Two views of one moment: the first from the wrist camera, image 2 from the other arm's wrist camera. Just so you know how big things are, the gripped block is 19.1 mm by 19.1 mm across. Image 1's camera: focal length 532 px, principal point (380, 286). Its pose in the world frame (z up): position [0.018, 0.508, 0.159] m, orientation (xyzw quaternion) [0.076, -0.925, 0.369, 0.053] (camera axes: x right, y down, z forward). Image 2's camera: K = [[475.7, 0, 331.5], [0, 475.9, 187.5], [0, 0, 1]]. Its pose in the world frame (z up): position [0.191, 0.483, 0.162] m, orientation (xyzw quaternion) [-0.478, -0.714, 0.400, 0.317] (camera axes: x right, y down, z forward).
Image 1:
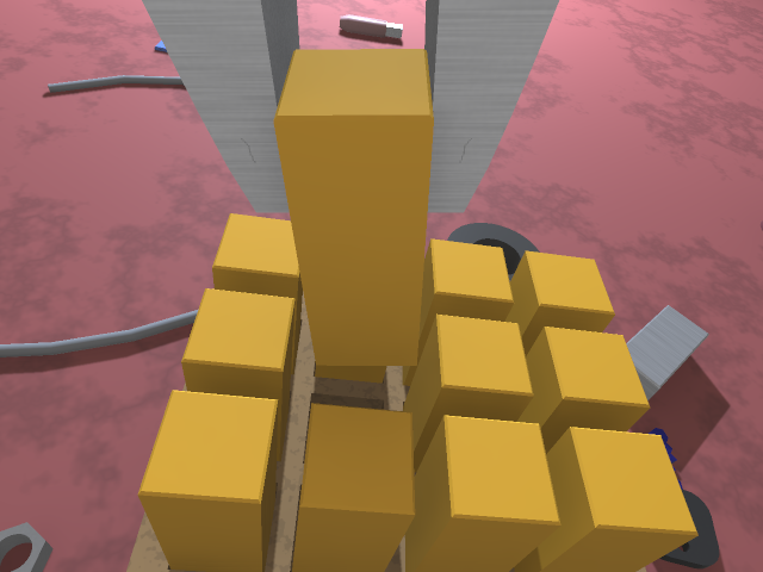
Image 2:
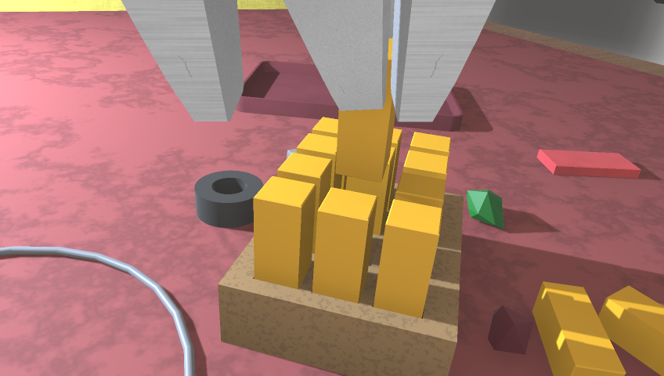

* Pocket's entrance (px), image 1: (345, 429)
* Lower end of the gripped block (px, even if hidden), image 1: (368, 327)
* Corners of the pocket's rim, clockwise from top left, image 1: (311, 393), (383, 399), (383, 469), (302, 463)
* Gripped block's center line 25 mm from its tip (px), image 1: (363, 235)
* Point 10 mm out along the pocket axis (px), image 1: (349, 410)
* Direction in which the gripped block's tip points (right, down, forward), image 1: [0.01, 0.68, 0.74]
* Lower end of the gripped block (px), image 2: (363, 165)
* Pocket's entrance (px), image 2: (353, 249)
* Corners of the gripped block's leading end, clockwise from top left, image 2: (347, 150), (388, 158), (380, 182), (336, 174)
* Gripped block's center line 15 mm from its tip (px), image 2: (366, 135)
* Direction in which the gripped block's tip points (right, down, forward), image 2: [-0.04, 0.79, 0.61]
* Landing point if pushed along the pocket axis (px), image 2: (353, 249)
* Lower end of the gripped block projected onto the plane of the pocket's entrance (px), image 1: (345, 429)

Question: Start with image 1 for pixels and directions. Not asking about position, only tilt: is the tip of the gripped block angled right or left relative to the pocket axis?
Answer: Right

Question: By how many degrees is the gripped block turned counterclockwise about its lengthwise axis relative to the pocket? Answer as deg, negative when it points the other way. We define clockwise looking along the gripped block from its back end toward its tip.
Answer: 0

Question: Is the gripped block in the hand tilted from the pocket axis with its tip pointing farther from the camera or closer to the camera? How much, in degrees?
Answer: 2° farther

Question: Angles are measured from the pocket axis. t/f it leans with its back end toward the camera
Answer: true
